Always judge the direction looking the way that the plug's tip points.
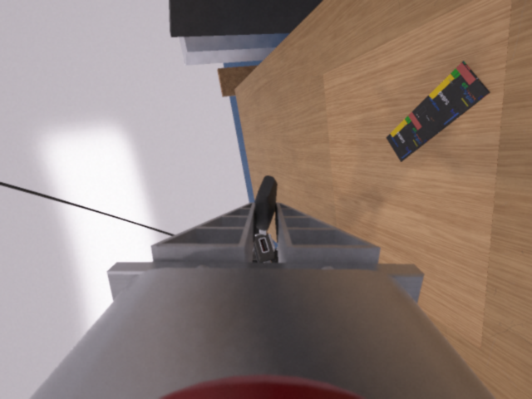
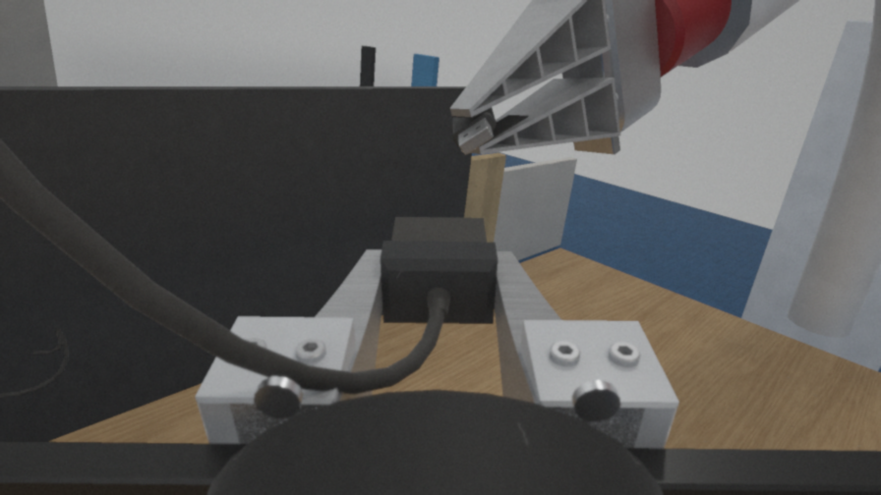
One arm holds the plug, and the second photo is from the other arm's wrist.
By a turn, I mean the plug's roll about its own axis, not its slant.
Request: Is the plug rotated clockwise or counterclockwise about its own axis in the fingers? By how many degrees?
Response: 18.8° clockwise
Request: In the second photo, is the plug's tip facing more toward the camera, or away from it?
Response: toward
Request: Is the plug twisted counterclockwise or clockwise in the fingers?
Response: clockwise
